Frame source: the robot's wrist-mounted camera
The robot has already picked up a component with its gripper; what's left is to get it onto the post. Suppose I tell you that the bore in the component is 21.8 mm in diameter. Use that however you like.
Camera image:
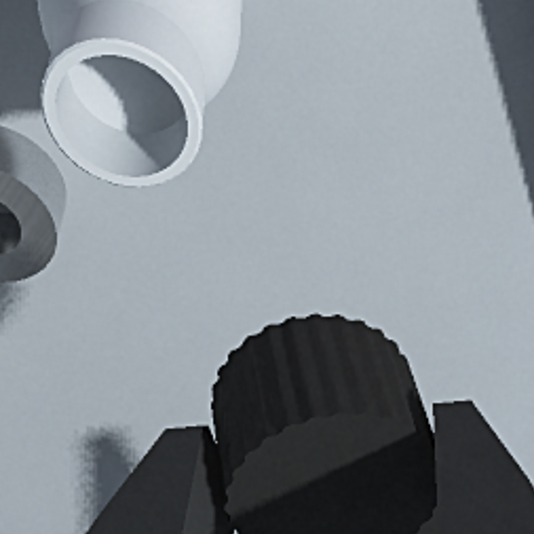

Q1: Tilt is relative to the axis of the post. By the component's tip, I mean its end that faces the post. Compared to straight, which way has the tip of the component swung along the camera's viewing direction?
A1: Away from the camera
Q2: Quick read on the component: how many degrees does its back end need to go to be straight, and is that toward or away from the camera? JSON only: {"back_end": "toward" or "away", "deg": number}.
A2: {"back_end": "away", "deg": 2}
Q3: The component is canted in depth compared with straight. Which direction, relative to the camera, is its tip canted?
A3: Away from the camera
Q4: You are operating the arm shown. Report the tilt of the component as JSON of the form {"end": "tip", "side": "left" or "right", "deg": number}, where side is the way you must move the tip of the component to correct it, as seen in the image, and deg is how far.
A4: {"end": "tip", "side": "right", "deg": 6}
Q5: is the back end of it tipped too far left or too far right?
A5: right
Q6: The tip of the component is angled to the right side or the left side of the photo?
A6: It is angled to the left side.
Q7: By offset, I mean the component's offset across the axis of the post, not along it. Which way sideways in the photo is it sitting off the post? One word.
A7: right
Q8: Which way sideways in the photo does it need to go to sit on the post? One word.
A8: left
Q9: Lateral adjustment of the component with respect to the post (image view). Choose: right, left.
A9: Left
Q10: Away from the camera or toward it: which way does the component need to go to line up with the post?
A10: toward
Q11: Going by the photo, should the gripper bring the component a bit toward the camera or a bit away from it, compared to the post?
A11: A bit toward the camera, 18.6 mm.
